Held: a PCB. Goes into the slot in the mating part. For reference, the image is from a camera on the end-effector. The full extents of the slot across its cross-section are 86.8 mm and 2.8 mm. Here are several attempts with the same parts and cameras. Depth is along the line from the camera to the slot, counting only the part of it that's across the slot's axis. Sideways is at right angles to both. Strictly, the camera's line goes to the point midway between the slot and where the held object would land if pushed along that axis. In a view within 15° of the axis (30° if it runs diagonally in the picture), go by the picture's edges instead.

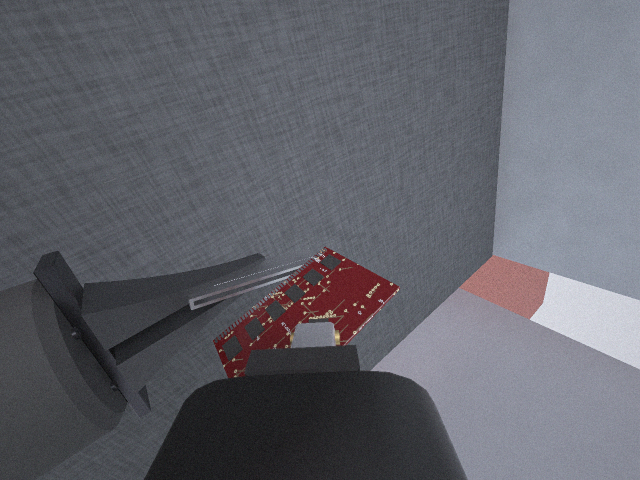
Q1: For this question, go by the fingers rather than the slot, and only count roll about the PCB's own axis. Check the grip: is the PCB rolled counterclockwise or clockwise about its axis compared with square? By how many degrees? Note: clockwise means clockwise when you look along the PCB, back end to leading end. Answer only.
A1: Counterclockwise, 23 deg
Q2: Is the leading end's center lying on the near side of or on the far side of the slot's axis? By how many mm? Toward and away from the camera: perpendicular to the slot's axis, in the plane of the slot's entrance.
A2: Far side, 3.2 mm
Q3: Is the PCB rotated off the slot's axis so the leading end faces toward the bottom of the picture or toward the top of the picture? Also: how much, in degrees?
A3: Up, 3 deg
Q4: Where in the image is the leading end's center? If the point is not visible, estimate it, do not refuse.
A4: (274, 289)
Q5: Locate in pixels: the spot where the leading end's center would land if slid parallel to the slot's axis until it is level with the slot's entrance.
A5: (269, 285)

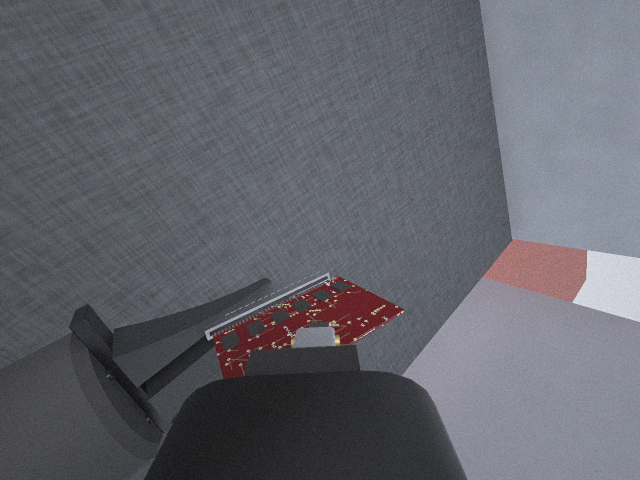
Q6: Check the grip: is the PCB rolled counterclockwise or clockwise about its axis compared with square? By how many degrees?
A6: Counterclockwise, 5 deg
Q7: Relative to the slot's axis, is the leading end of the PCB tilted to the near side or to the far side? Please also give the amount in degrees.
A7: Far side, 4 deg
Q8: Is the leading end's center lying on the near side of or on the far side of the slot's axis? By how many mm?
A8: Near side, 2.8 mm
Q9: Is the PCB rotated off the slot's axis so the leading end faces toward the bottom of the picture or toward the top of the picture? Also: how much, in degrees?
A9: Up, 4 deg
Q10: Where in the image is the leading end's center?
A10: (282, 302)
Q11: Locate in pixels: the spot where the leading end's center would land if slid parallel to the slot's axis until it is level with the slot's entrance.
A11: (275, 297)

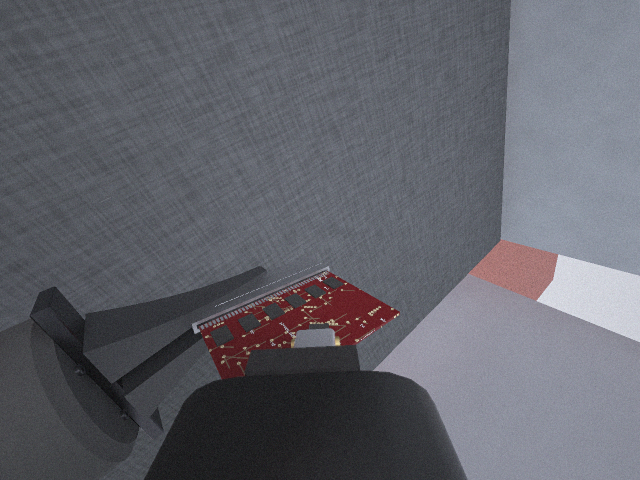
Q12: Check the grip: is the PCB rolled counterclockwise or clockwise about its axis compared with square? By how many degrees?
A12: 0 deg
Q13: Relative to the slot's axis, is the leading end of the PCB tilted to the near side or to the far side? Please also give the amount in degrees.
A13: 0 deg
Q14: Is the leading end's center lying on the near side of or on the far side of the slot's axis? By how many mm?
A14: 0.0 mm
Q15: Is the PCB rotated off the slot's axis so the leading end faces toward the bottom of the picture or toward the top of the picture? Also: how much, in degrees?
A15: 0 deg
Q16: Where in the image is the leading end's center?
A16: (272, 295)
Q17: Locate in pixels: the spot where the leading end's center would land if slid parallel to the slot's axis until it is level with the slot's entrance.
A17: (272, 294)

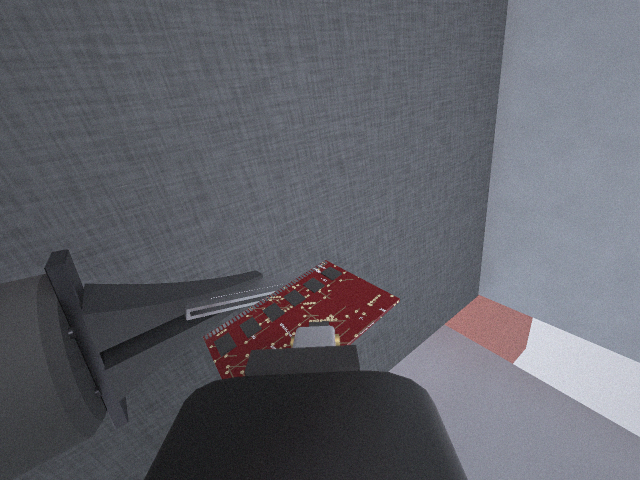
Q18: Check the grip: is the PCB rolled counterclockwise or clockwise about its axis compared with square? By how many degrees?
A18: Counterclockwise, 11 deg
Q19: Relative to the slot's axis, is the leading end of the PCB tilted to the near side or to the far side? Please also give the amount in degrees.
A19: Near side, 1 deg
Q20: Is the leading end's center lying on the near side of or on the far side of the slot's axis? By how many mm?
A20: Near side, 4.4 mm
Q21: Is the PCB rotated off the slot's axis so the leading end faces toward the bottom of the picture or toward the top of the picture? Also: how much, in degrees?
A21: 0 deg
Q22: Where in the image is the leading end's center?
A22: (272, 294)
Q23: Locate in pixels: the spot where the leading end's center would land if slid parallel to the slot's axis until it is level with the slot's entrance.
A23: (266, 288)

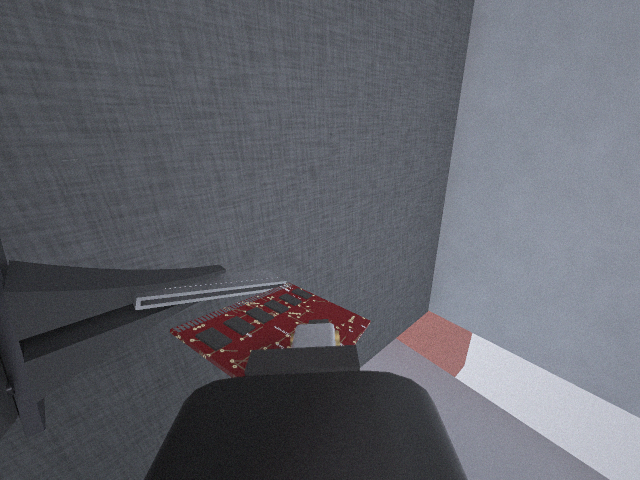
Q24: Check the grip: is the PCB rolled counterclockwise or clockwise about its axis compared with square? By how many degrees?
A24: Clockwise, 18 deg
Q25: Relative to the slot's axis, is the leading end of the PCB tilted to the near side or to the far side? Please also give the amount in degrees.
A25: Near side, 16 deg
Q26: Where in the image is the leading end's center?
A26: (245, 300)
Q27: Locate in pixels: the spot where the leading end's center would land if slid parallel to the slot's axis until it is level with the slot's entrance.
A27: (227, 284)

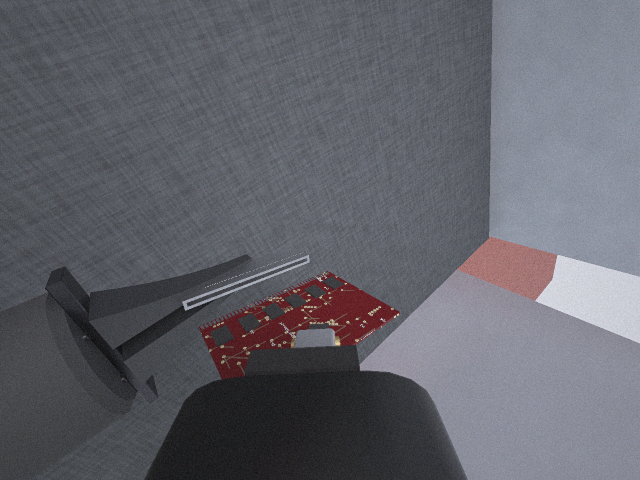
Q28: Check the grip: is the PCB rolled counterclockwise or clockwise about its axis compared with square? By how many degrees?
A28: 0 deg
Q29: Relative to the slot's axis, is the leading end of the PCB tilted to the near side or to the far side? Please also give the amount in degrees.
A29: 0 deg
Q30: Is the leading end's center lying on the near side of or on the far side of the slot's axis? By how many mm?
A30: 0.0 mm
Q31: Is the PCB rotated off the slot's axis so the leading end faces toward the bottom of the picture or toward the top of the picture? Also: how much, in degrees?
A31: 0 deg
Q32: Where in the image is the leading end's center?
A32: (272, 295)
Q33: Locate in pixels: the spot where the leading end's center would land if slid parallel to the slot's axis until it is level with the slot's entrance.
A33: (255, 279)

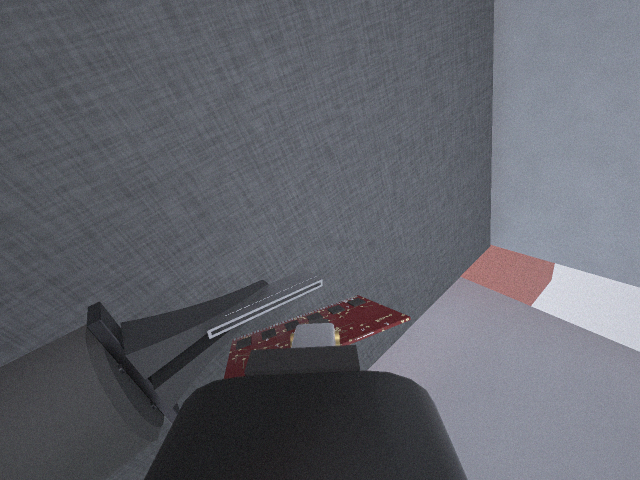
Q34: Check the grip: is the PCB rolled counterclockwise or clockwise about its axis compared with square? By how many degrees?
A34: Counterclockwise, 5 deg
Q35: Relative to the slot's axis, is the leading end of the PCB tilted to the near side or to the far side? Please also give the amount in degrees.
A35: Far side, 29 deg
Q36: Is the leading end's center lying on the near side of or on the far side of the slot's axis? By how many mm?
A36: Far side, 0.9 mm
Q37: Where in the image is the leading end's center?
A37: (299, 316)
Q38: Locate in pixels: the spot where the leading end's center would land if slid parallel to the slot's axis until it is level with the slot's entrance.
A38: (280, 298)

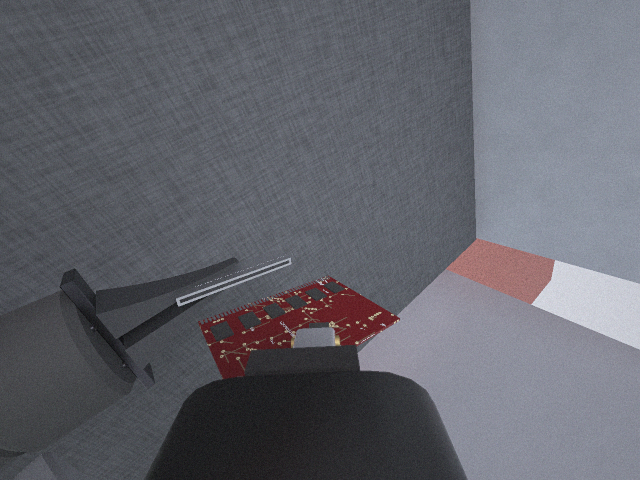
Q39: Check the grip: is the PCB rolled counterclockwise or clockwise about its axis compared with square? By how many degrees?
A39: Clockwise, 4 deg
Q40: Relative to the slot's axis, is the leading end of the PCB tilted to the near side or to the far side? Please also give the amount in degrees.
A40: 0 deg
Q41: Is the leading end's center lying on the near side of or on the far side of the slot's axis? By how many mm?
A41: Near side, 7.5 mm
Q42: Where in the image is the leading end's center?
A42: (273, 295)
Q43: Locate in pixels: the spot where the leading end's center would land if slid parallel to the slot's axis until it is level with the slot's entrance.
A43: (242, 266)
